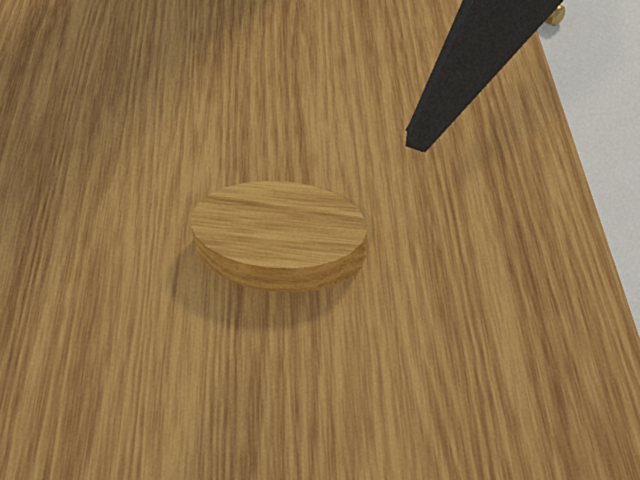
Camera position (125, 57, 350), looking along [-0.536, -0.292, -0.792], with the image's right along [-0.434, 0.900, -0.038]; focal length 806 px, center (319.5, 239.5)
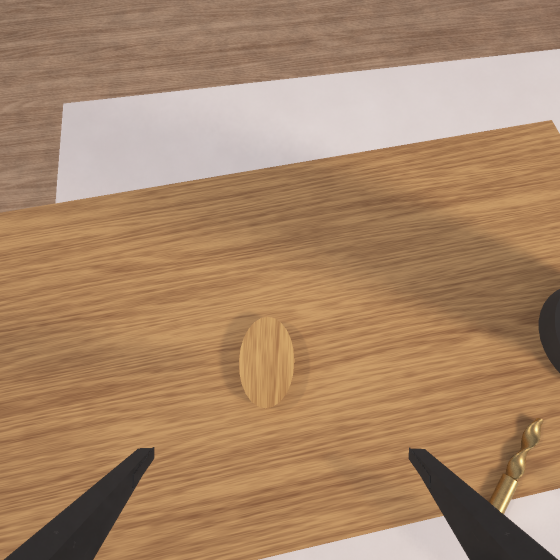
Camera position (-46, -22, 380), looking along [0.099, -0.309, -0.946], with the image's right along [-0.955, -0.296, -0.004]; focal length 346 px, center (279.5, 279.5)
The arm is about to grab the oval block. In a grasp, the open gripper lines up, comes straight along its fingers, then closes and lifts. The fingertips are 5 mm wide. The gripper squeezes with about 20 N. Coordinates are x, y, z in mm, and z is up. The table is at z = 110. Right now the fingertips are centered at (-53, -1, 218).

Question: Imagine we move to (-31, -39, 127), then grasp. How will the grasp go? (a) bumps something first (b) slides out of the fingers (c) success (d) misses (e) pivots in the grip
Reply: d

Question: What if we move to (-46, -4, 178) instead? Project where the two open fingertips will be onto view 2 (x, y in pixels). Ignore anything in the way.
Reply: (171, 431) and (371, 431)

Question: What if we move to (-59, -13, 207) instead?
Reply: (185, 425) and (418, 426)

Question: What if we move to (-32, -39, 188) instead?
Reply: (167, 357) and (364, 358)
